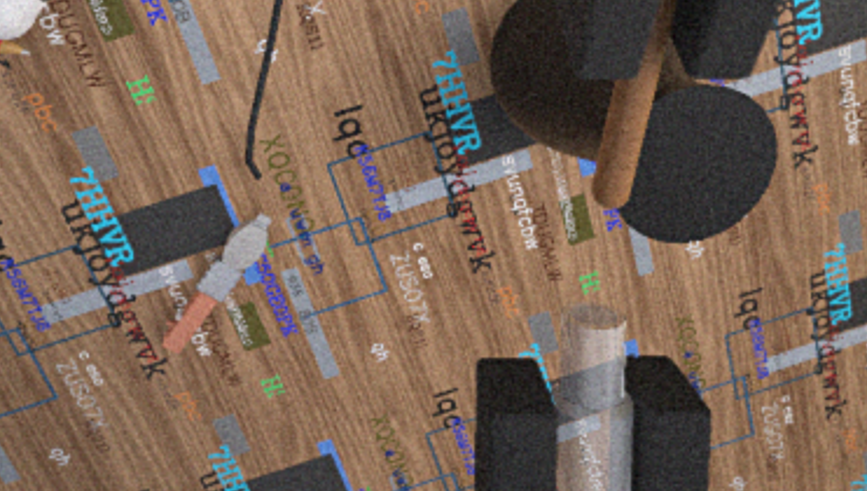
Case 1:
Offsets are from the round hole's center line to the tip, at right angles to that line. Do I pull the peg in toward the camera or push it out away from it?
Push it out away from the camera, 3.1 mm.
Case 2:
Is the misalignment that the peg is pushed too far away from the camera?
No
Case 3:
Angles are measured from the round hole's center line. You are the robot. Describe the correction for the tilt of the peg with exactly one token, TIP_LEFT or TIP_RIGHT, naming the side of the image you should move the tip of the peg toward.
TIP_RIGHT
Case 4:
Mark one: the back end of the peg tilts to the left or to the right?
right
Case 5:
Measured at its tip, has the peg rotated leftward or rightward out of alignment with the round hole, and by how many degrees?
Leftward, 10.5°
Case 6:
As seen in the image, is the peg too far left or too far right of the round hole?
Too far right
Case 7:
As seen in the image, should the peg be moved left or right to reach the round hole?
Left
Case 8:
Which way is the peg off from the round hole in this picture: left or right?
right
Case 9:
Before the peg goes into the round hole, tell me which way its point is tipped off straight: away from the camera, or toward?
Away
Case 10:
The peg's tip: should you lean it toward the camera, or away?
toward
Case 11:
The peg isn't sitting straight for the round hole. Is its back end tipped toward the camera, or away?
Toward
